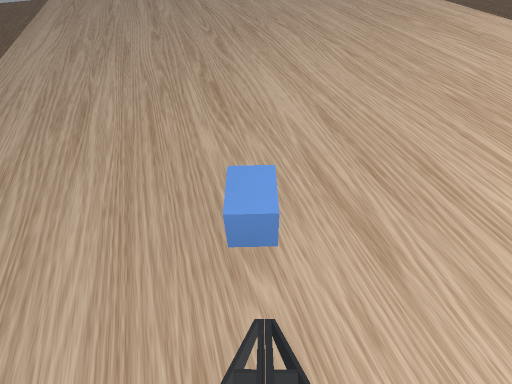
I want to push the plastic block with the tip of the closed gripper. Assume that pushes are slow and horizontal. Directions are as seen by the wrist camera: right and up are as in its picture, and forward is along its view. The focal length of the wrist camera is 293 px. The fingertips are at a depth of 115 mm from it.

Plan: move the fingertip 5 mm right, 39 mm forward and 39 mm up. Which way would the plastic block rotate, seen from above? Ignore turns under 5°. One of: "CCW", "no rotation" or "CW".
CCW

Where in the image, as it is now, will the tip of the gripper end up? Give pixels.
[271, 217]

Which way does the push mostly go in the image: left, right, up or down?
up
